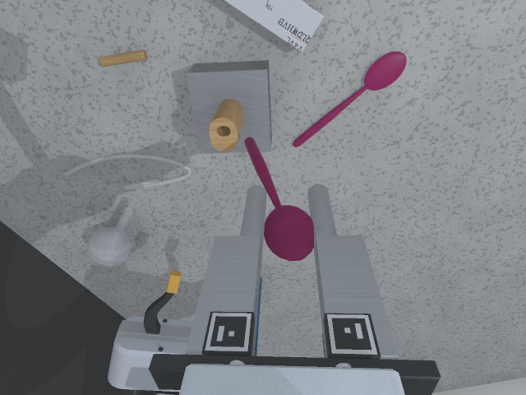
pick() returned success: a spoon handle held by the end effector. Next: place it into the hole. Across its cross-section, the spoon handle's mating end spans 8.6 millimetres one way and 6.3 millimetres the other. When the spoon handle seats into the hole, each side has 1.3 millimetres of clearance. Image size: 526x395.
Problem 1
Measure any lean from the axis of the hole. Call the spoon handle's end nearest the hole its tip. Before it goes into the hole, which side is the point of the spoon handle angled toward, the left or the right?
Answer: It's angled toward the left.

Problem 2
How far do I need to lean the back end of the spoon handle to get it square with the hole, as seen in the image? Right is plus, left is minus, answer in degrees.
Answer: -16°

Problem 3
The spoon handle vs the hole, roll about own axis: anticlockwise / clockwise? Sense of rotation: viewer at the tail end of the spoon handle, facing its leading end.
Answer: Anticlockwise
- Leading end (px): (248, 139)
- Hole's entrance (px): (223, 131)
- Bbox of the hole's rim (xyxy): [216, 126, 230, 136]
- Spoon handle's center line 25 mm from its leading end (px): (254, 154)
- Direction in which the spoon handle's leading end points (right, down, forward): [-0.23, -0.58, 0.78]
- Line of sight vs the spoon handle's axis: 28 degrees
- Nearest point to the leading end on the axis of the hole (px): (223, 132)
